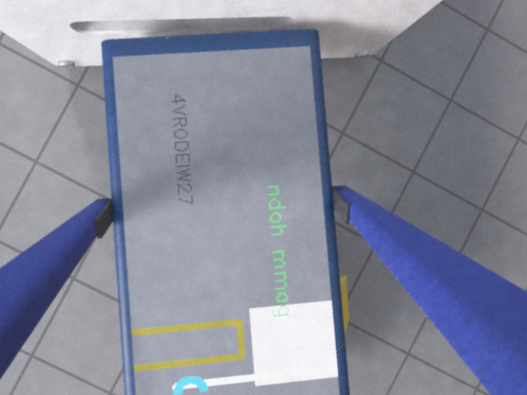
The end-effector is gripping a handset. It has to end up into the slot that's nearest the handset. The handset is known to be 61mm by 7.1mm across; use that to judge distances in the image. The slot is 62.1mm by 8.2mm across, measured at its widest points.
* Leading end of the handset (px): (212, 38)
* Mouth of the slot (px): (184, 25)
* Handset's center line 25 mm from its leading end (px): (218, 126)
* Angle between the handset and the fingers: 71°
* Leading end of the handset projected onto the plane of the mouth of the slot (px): (211, 22)
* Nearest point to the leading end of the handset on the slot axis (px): (185, 41)

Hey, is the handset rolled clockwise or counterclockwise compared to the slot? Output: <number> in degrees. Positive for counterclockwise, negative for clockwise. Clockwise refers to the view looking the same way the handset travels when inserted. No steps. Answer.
0

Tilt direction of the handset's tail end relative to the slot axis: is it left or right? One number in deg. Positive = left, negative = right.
-1

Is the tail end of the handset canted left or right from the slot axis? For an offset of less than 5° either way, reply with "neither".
neither

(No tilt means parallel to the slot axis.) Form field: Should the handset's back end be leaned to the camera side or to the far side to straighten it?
The back end should be leaned 3° to the far side.

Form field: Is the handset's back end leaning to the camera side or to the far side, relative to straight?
The back end leans 3° to the camera side.
